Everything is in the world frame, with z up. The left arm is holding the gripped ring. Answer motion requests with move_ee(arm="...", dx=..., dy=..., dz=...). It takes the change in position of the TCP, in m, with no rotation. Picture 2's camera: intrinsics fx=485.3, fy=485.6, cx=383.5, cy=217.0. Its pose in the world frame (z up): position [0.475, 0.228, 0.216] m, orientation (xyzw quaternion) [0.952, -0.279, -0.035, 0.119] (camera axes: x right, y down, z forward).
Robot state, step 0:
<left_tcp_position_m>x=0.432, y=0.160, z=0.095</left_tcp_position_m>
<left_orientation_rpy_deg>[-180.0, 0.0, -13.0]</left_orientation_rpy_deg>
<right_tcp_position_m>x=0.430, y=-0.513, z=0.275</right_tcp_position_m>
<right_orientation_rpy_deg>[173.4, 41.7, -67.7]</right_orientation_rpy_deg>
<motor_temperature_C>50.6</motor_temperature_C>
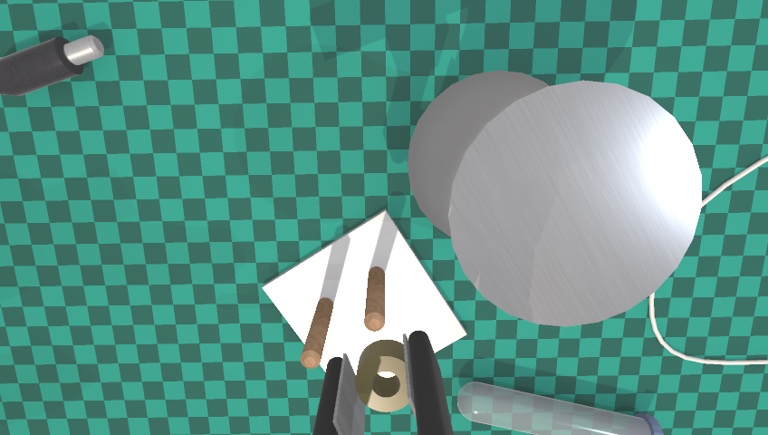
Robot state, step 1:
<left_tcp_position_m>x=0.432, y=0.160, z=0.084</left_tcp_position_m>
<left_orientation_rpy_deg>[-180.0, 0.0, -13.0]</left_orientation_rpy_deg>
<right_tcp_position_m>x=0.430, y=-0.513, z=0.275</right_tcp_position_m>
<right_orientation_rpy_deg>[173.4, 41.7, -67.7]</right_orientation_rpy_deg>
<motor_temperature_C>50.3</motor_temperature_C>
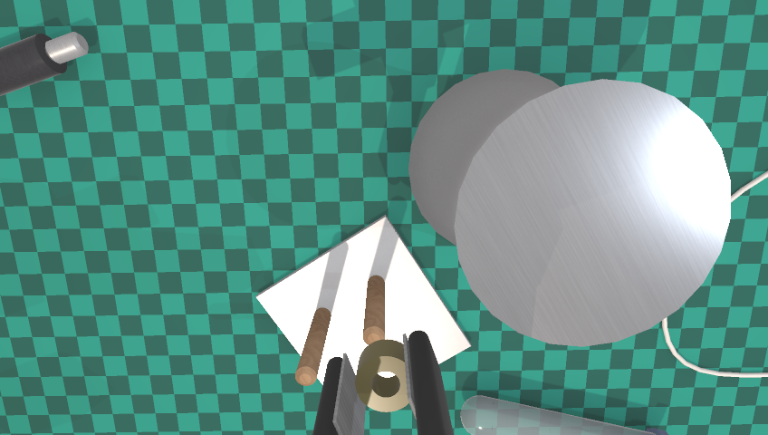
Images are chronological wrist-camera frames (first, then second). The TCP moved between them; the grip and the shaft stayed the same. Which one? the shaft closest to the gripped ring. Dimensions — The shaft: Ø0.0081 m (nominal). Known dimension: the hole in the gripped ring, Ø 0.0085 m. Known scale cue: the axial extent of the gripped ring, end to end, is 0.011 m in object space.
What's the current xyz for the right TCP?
x=0.430, y=-0.513, z=0.275
